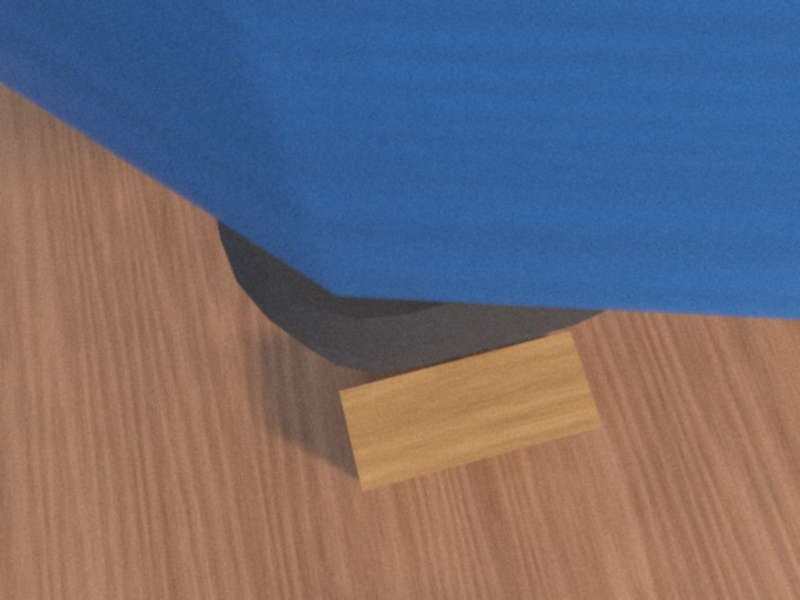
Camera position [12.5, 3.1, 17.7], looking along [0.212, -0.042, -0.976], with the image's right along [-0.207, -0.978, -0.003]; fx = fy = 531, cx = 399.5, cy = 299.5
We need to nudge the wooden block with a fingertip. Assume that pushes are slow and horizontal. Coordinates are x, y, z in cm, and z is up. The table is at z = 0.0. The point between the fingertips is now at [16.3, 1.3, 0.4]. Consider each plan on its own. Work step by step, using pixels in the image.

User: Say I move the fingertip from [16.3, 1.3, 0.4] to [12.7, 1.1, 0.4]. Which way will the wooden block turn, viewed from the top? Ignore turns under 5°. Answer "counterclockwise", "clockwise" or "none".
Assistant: Center of mass: [466, 409]
Path: [431, 290] to [461, 397]
The line of the push goes through the center of mass.
That leaves almost no lever to turn it.
Answer: none

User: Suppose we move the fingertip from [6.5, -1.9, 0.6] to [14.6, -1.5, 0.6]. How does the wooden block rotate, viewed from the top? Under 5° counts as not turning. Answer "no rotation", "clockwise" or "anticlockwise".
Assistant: Center of mass: [466, 409]
Path: [609, 586] to [525, 321]
Looking along the push, its line passes 2.7 cm right of the center of mass.
Pushing on the right turns it counterclockwise.
Answer: anticlockwise

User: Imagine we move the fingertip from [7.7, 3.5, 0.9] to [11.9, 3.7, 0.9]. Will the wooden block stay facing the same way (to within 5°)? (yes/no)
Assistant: Center of mass: [466, 409]
Path: [422, 587] to [385, 439]
Looking along the push, its line passes 2.6 cm left of the center of mass.
Pushing on the left turns it clockwise.
Answer: no

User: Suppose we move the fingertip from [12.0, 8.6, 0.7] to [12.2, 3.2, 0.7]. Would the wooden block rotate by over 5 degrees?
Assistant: Center of mass: [466, 409]
Path: [229, 472] to [401, 426]
The line of the push goes through the center of mass.
That leaves almost no lever to turn it.
Answer: No

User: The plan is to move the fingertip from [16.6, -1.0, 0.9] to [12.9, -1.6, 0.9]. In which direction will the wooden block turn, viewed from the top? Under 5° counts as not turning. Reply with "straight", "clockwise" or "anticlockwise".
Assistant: Center of mass: [466, 409]
Path: [498, 264] to [545, 373]
Looking along the push, its line passes 2.7 cm left of the center of mass.
Pushing on the left turns it clockwise.
Answer: clockwise

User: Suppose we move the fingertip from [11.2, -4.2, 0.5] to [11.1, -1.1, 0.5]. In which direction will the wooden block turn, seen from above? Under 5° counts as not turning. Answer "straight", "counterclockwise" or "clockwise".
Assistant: Center of mass: [466, 409]
Path: [634, 407] to [542, 432]
Looking along the push, its line passes 1.3 cm left of the center of mass.
Pushing on the left turns it clockwise.
Answer: clockwise

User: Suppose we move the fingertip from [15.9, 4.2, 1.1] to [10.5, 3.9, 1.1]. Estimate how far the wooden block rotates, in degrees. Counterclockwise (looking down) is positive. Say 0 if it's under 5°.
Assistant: Center of mass: [466, 409]
Path: [346, 315] to [387, 488]
Looking along the push, its line passes 2.9 cm right of the center of mass.
Pushing on the right turns it counterclockwise.
Answer: 42

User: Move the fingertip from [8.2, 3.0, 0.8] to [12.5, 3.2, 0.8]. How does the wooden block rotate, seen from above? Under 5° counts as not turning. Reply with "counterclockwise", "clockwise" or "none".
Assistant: Center of mass: [466, 409]
Path: [436, 563] to [399, 416]
Looking along the push, its line passes 2.1 cm left of the center of mass.
Pushing on the left turns it clockwise.
Answer: clockwise
